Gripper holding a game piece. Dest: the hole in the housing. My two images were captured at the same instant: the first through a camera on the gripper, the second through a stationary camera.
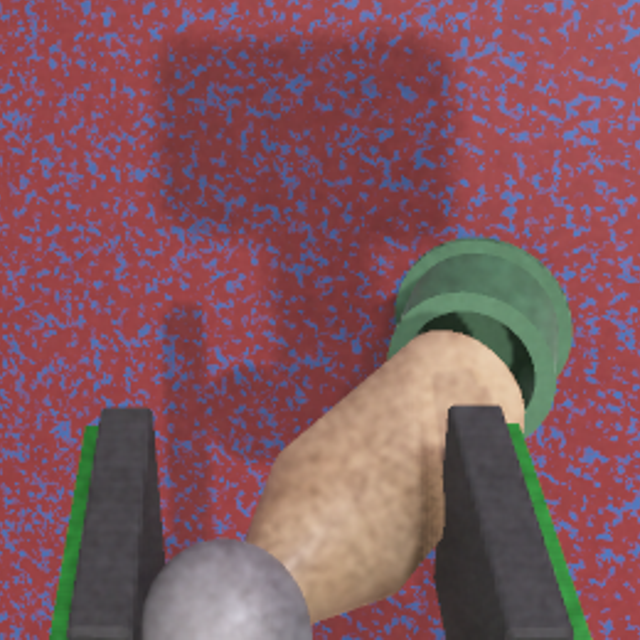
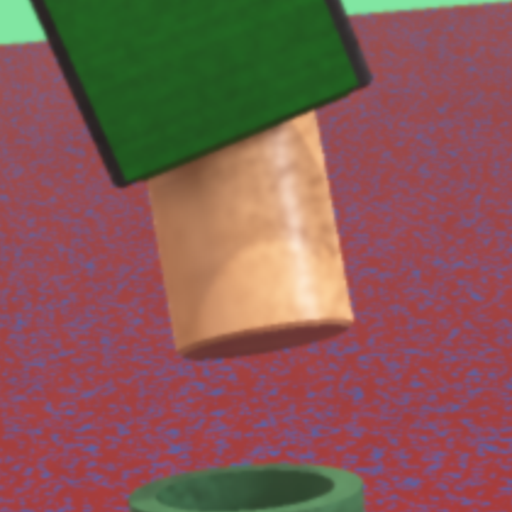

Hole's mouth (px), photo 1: (469, 371)
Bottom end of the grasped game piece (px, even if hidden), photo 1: (459, 394)
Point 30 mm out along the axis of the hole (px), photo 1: (443, 480)
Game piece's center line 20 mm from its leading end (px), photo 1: (384, 472)
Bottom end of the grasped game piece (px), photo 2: (265, 342)
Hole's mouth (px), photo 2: (245, 490)
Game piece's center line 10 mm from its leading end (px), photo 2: (247, 242)
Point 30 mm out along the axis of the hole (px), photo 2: (222, 186)
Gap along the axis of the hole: 14.4 mm
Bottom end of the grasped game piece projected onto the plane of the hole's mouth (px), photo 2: (276, 487)
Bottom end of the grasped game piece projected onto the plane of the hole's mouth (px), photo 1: (470, 350)
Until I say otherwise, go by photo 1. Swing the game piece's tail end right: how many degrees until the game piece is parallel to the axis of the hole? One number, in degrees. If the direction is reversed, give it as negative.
17
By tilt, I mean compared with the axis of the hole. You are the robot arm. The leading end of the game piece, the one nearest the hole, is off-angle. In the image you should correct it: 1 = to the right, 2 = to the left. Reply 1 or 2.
2
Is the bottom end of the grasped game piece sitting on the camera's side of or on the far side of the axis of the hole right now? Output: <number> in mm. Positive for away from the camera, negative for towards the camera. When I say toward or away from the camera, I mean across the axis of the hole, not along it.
-3.0
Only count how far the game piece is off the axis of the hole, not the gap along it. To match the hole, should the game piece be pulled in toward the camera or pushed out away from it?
Pushed out
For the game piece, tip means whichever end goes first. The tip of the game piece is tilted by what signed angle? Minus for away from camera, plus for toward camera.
+8°
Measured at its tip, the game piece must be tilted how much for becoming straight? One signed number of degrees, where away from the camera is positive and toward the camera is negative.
+8°
